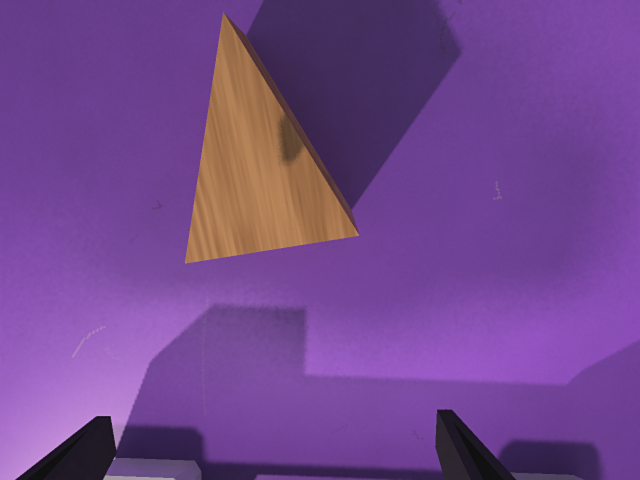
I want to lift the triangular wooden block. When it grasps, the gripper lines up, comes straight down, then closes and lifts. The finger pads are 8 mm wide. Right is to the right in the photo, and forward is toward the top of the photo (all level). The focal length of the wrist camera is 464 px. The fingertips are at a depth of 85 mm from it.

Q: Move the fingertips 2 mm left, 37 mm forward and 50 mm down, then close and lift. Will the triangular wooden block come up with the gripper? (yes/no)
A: yes

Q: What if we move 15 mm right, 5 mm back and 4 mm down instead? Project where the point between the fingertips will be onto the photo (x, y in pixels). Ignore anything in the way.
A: (356, 438)

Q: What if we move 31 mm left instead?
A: (103, 431)

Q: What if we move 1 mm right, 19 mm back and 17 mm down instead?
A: (288, 452)

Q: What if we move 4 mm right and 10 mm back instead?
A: (296, 478)

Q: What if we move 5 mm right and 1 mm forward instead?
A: (304, 427)

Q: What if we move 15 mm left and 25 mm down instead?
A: (219, 360)
